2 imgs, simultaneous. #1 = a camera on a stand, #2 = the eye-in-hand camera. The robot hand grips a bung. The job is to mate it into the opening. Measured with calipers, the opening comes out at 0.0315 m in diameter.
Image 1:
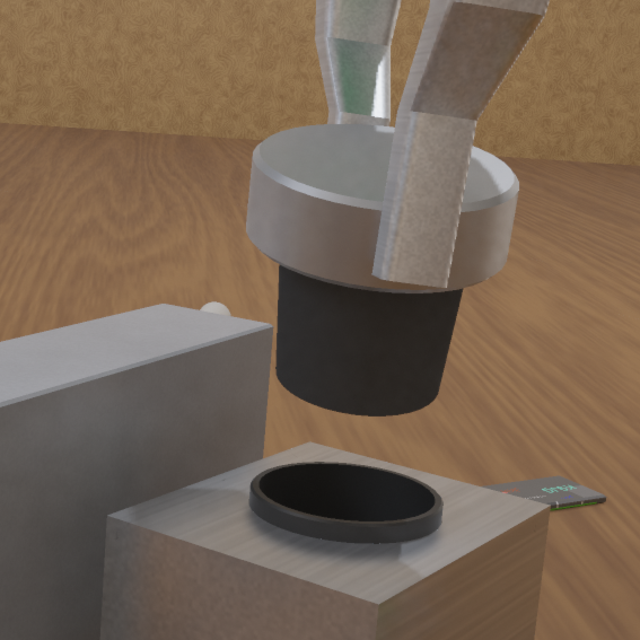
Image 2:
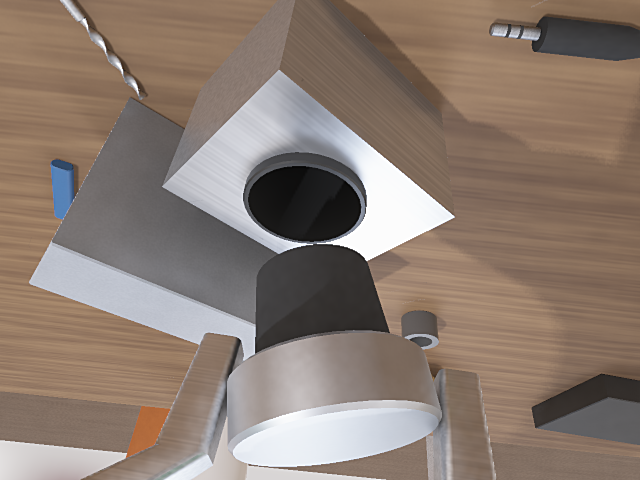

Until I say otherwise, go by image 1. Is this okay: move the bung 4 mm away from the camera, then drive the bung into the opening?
No. Swing the bung's back end 2 degrees left and 12 degrees away from the camera, pivoting on its leading end. Then make that move, and push it straight in.
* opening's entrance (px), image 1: (346, 490)
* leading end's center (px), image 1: (357, 377)
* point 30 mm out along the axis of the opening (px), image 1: (361, 326)
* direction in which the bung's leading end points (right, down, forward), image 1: [-0.08, 0.91, 0.41]
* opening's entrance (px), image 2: (304, 207)
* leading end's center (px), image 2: (313, 277)
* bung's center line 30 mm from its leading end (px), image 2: (330, 396)
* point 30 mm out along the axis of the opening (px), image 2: (291, 301)
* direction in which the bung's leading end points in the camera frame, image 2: [-0.13, -0.80, 0.59]
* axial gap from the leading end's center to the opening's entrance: 22 mm
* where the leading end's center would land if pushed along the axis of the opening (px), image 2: (320, 211)
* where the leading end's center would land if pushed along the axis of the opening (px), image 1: (345, 498)

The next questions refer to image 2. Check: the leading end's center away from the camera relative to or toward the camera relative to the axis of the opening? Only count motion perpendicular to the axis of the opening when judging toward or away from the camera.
away

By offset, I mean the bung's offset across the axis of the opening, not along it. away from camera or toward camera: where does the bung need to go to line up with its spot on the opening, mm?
toward camera, 1 mm
